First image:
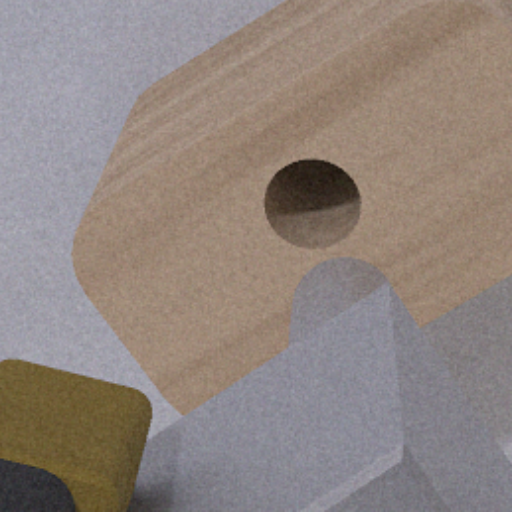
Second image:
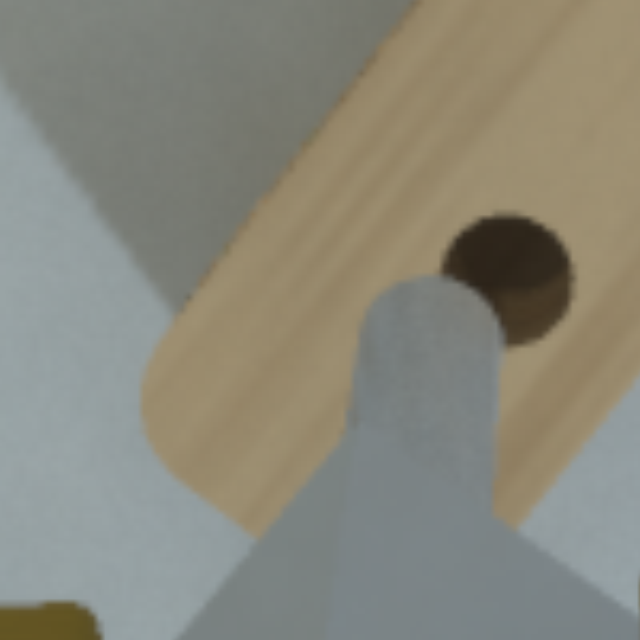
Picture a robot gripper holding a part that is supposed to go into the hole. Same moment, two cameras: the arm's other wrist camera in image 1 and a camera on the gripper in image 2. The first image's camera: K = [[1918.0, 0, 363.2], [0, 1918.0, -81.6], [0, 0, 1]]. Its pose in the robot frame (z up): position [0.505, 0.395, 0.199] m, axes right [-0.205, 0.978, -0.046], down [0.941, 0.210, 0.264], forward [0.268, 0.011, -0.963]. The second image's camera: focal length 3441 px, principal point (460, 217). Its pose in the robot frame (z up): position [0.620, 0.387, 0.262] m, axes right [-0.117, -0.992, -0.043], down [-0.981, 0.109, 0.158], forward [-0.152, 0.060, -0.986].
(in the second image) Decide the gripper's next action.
Tilt the part's tail end 12° up in the image, pivoting on its tip. Shift the part 4 mm right. Then push it straight in.
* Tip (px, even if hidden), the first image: (344, 306)
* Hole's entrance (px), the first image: (312, 204)
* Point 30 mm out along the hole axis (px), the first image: (285, 358)
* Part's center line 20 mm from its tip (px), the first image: (345, 379)
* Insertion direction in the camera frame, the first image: [0.05, -0.26, 0.96]
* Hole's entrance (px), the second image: (506, 281)
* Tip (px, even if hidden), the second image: (431, 337)
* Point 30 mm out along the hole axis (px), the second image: (491, 370)
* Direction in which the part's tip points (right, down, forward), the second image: [0.03, -0.36, 0.93]
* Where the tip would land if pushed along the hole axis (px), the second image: (445, 284)
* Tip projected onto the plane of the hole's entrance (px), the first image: (355, 215)
